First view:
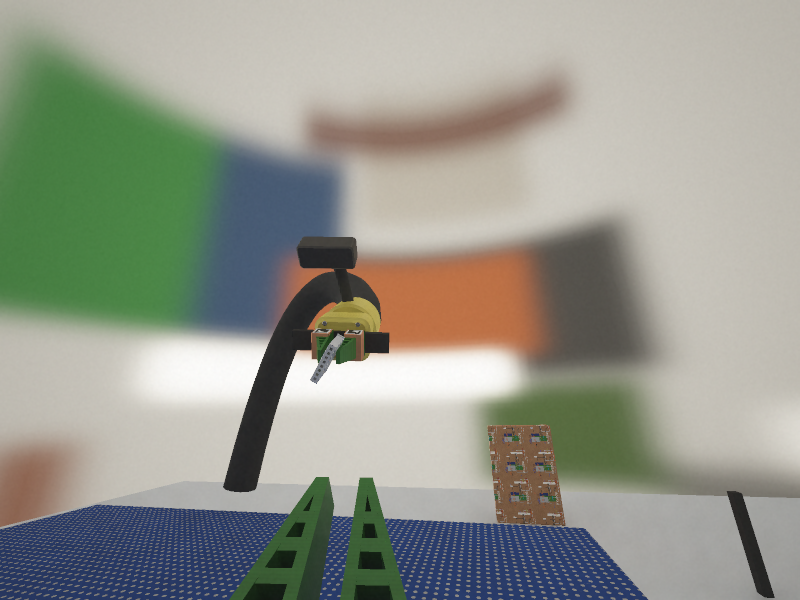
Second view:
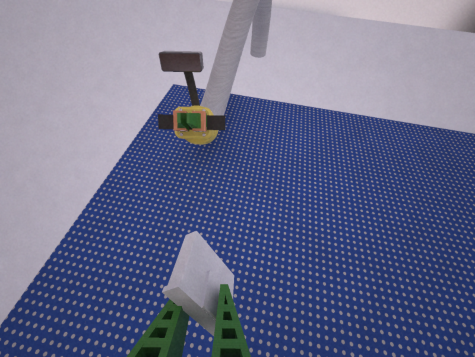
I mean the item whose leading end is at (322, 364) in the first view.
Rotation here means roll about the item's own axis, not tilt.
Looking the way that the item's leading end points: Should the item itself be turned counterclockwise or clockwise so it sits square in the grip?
clockwise
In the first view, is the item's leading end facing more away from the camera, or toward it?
toward
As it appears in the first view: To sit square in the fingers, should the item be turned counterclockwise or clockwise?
counterclockwise
